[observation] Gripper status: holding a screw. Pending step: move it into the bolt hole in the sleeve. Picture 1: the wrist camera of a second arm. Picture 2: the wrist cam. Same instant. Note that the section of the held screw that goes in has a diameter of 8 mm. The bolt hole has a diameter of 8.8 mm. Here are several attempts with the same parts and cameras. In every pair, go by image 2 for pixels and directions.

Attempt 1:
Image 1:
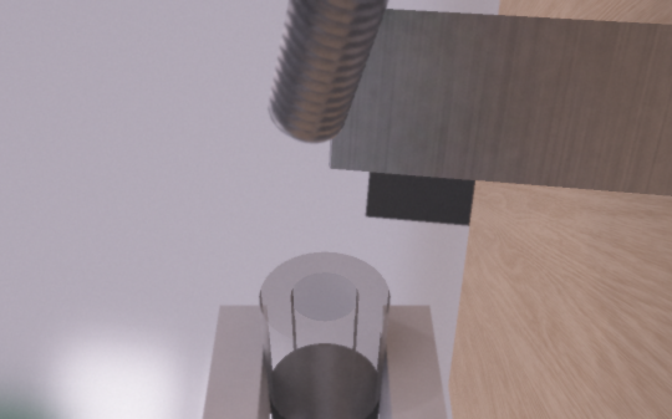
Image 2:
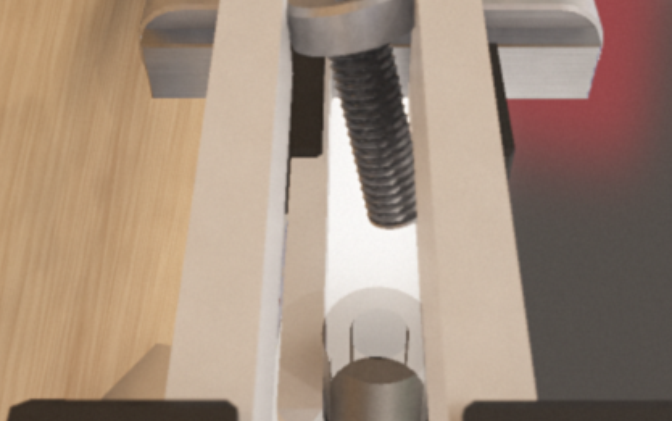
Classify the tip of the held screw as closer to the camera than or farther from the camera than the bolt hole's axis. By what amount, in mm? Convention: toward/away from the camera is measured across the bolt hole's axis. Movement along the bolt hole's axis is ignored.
farther, 0.1 mm
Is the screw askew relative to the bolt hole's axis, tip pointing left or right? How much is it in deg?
right, 14 degrees
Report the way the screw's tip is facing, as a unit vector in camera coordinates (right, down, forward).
[0.22, 0.90, 0.37]

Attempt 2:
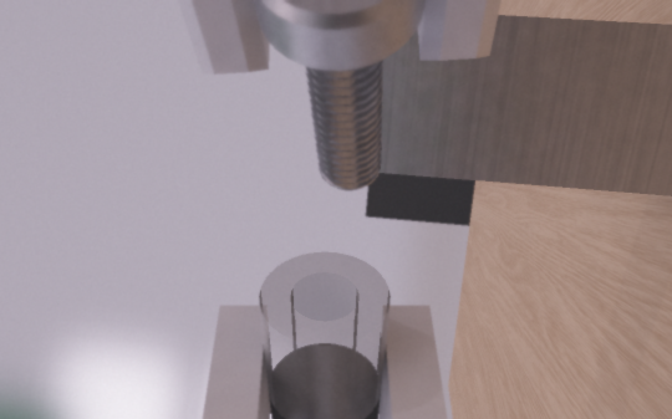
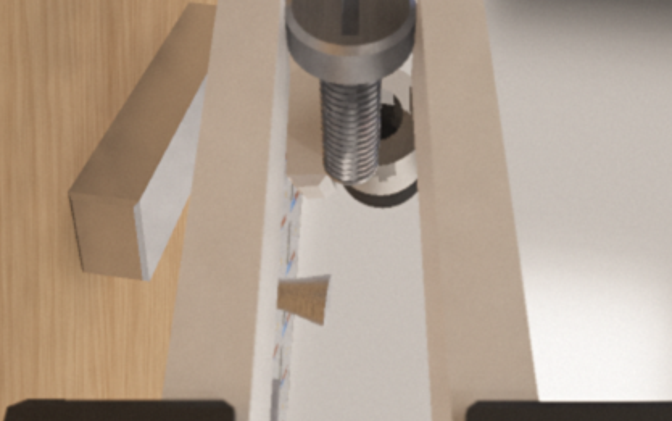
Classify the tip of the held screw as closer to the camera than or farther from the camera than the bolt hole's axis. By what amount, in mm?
closer, 10.5 mm
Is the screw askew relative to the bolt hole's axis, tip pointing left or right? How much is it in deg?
left, 7 degrees
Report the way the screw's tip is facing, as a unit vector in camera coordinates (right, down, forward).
[0.00, 0.65, 0.76]

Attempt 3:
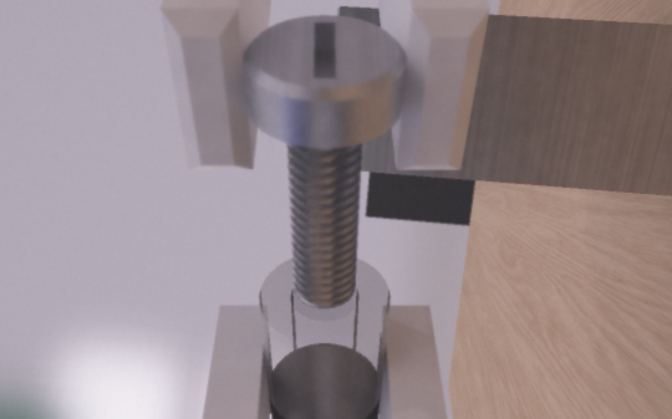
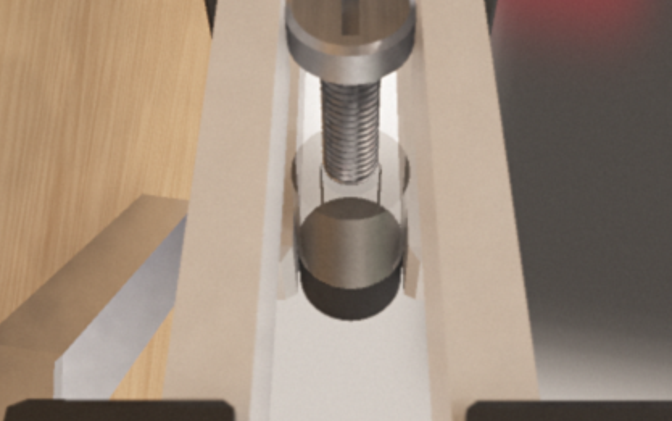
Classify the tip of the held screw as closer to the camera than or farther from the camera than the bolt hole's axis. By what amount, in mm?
0.0 mm
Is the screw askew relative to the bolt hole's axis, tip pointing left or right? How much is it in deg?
0 degrees
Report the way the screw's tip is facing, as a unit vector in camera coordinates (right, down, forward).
[0.00, 0.65, 0.76]

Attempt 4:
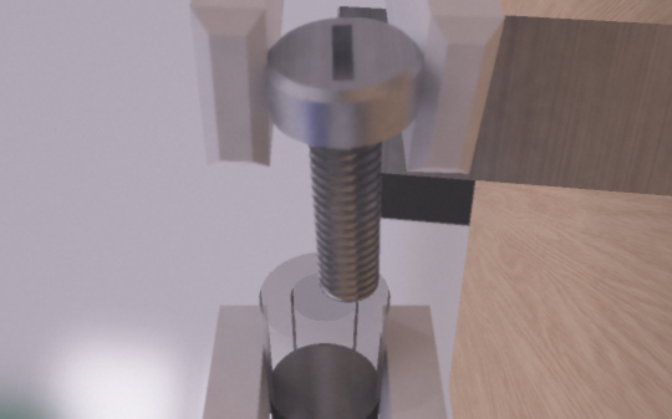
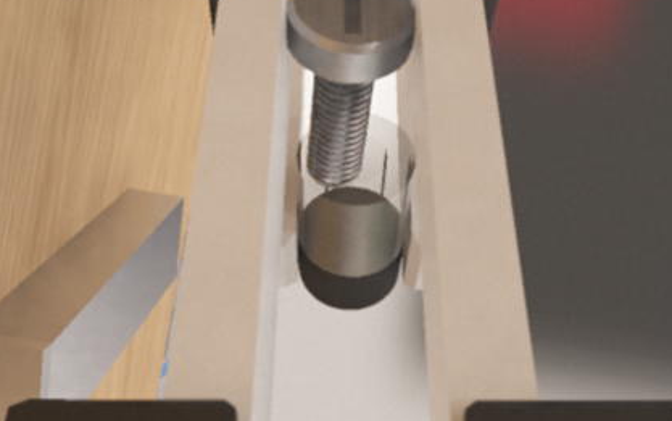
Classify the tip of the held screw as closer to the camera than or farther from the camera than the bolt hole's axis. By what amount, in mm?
closer, 2.3 mm
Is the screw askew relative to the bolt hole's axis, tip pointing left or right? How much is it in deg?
left, 3 degrees
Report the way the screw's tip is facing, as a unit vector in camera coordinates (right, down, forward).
[-0.08, 0.67, 0.74]

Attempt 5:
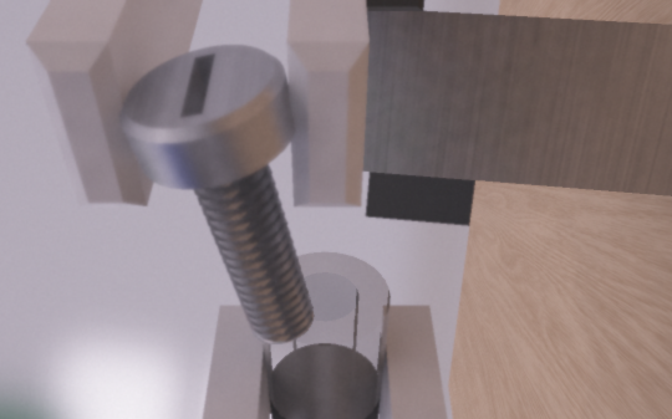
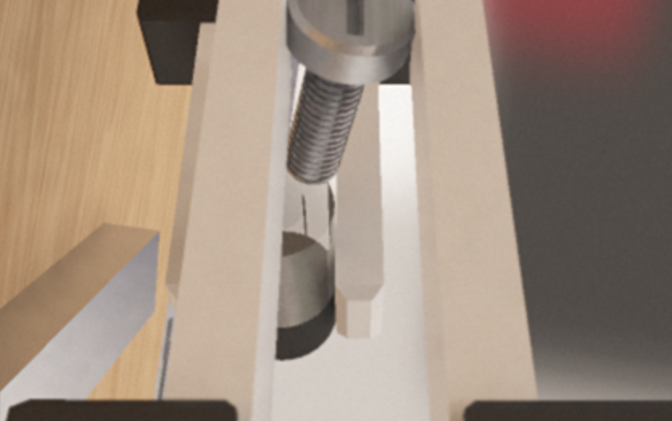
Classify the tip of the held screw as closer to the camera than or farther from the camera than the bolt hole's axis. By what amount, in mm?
farther, 5.3 mm
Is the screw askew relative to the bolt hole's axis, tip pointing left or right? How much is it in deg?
left, 11 degrees
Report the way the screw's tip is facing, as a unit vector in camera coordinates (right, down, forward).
[-0.19, 0.65, 0.74]

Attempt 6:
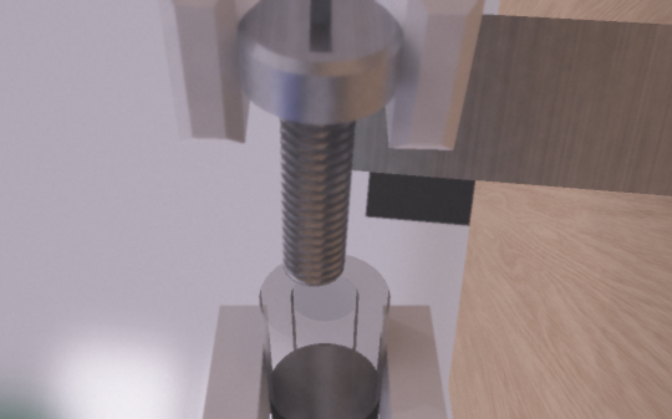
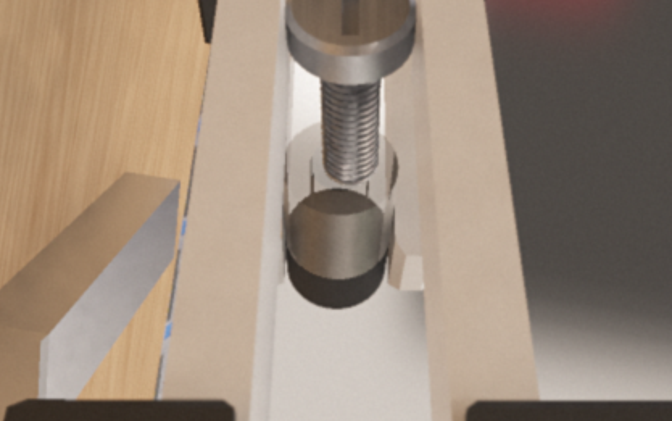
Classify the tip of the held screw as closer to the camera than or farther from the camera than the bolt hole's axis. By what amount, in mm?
closer, 2.0 mm
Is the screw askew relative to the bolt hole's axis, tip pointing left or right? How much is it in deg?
right, 2 degrees
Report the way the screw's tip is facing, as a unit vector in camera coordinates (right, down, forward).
[0.00, 0.65, 0.76]
